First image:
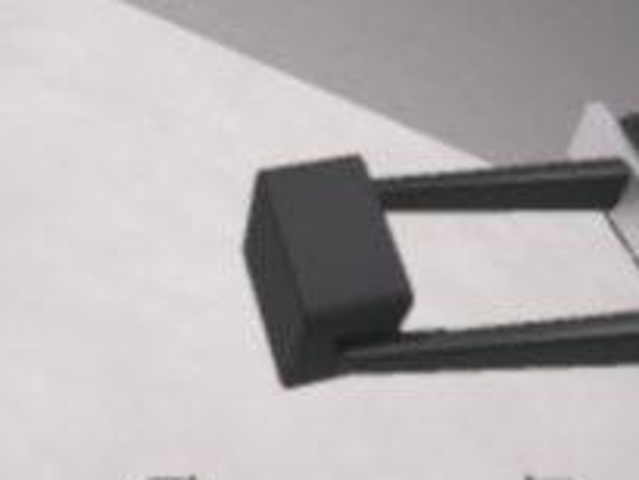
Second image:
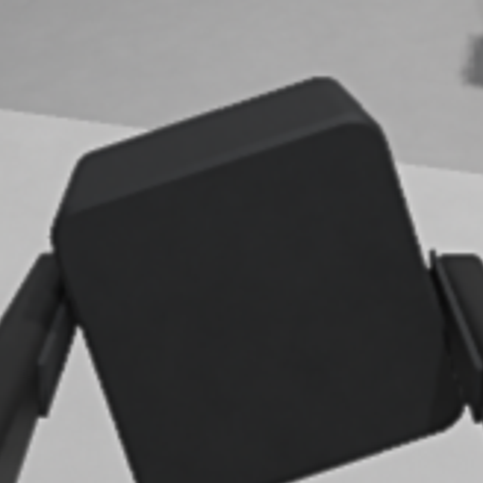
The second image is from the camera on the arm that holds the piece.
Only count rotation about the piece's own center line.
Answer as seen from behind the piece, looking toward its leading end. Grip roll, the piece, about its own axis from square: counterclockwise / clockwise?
Counterclockwise
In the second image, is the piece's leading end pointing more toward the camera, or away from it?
Away
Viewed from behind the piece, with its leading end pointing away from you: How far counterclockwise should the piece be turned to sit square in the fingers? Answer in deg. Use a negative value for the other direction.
-17
